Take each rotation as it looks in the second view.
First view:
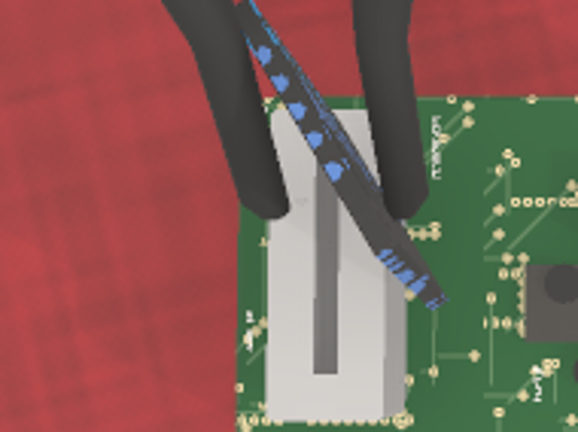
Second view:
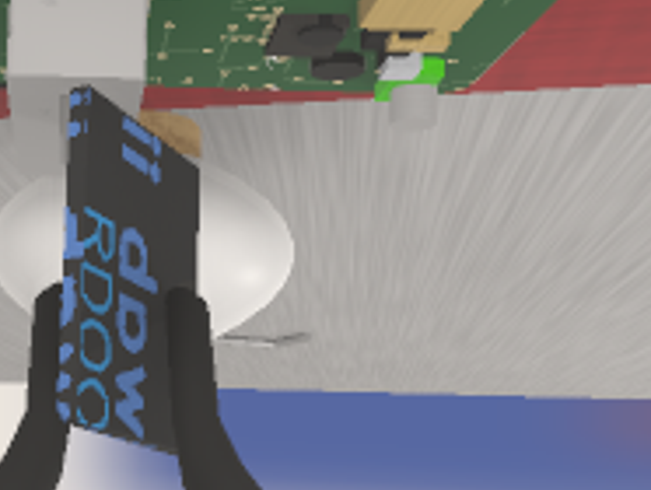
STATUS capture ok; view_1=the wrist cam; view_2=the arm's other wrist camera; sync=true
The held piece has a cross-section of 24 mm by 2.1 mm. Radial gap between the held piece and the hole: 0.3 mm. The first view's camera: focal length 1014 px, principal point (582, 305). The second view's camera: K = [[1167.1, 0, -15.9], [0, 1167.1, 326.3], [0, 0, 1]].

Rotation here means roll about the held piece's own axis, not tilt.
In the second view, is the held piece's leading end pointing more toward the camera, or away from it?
away

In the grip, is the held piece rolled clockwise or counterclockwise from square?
counterclockwise
